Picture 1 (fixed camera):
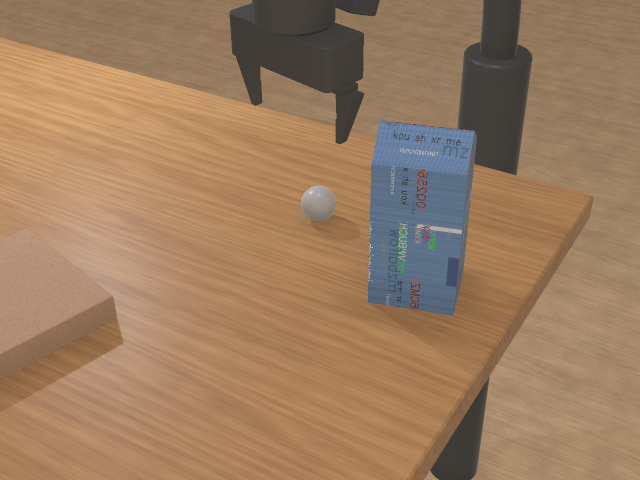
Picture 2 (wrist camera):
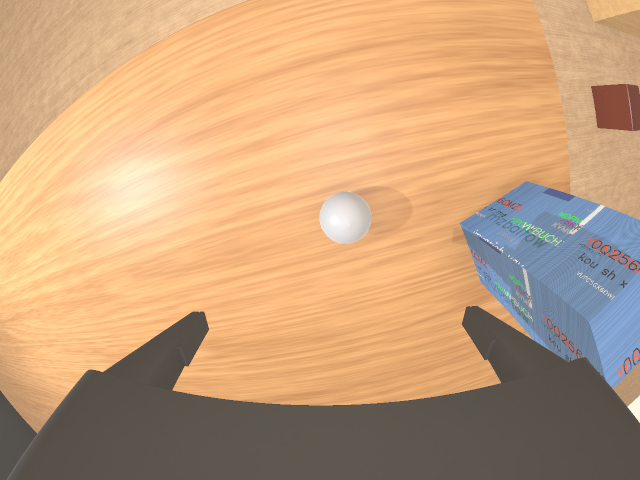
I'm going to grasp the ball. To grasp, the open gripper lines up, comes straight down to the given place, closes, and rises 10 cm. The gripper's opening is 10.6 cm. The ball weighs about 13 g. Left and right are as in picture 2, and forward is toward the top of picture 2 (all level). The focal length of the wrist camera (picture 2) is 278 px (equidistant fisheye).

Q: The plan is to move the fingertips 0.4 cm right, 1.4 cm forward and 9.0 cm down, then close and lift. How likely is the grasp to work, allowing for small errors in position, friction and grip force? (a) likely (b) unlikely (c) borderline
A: a
